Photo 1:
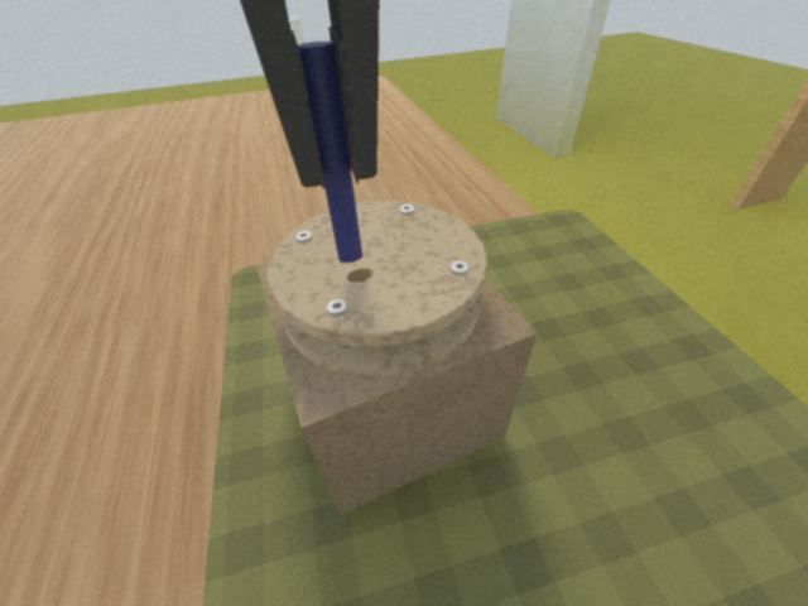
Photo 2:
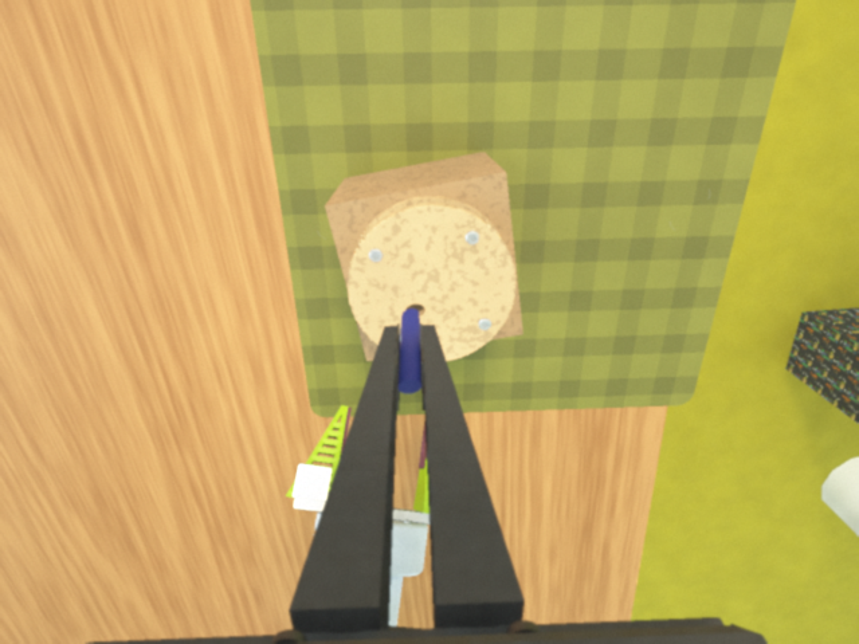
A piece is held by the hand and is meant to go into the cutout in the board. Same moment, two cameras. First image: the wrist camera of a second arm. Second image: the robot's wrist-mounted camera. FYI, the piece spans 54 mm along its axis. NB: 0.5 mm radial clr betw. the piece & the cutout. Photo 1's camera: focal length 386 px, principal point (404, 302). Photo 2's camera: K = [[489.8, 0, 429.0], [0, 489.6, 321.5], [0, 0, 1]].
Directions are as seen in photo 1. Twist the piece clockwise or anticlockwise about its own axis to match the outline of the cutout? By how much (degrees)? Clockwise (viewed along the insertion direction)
clockwise, 1 degree

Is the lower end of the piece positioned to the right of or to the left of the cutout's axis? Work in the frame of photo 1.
left

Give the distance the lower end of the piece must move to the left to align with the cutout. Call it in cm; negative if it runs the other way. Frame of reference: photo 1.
-0.2

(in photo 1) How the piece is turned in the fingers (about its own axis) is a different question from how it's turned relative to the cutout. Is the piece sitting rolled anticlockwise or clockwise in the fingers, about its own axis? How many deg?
anticlockwise, 10 degrees

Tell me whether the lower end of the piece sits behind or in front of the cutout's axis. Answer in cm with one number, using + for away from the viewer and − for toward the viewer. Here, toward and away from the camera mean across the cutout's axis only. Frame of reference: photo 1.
0.1

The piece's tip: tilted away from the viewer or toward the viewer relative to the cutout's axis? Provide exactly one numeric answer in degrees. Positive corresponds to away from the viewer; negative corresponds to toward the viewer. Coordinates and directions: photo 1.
0
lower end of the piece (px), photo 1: (350, 257)
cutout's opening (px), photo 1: (360, 275)
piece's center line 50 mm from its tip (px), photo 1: (319, 67)
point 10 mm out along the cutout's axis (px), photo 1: (356, 248)
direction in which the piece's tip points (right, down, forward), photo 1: [0.04, 0.72, 0.69]
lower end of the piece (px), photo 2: (410, 314)
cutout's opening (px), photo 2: (415, 310)
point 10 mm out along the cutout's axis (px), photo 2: (415, 320)
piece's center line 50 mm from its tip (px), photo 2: (409, 379)
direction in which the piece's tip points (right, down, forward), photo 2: [-0.03, -0.44, 0.90]
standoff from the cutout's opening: 0.6 cm
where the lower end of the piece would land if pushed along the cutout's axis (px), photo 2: (410, 308)
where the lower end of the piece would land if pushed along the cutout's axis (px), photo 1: (353, 274)
